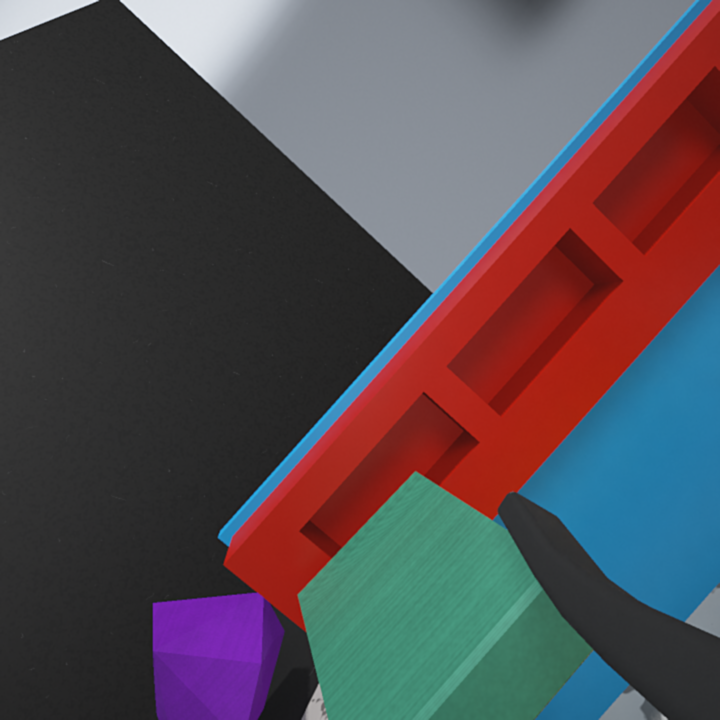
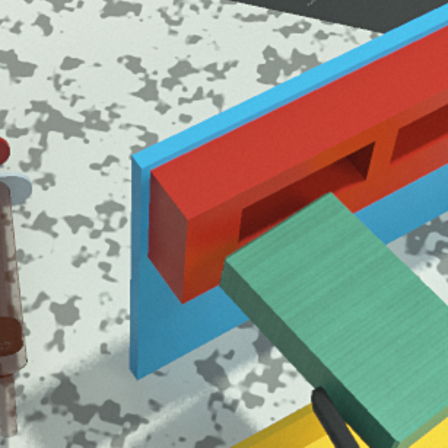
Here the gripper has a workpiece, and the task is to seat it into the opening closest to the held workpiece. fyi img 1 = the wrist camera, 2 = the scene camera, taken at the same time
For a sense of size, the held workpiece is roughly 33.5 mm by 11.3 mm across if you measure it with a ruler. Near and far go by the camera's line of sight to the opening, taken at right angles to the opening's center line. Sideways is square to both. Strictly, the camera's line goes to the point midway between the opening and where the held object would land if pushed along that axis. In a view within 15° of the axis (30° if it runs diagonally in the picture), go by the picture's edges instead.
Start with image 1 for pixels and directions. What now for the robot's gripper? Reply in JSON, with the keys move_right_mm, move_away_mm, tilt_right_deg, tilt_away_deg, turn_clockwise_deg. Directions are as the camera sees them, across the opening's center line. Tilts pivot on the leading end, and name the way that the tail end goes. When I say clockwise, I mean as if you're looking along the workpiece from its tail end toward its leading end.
{"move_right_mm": 7.6, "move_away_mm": -9.9, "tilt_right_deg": -7, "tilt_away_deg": 2, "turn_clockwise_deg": -4}
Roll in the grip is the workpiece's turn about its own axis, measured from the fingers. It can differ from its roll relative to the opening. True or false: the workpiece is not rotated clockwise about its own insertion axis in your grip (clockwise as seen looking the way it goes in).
False
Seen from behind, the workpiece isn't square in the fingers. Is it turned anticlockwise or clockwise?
clockwise
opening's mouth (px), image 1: (390, 486)
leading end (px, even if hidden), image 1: (375, 549)
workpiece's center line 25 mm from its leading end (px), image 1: (410, 597)
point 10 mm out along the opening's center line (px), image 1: (398, 501)
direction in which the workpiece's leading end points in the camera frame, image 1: [-0.20, 0.00, 0.98]
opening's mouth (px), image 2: (306, 194)
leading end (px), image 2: (273, 236)
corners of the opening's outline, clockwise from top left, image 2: (242, 209), (375, 140), (366, 180), (237, 247)
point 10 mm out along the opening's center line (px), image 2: (331, 224)
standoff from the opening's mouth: 3.0 mm
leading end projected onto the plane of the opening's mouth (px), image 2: (265, 227)
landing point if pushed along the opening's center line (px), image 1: (374, 543)
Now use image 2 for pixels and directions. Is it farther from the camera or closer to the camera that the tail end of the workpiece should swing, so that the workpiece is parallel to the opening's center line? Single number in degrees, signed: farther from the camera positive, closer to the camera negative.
-4
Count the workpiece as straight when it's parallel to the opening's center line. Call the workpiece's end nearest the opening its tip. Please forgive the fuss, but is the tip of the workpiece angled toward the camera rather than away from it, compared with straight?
Yes
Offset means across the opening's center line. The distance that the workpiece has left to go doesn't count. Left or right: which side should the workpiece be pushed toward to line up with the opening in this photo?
right
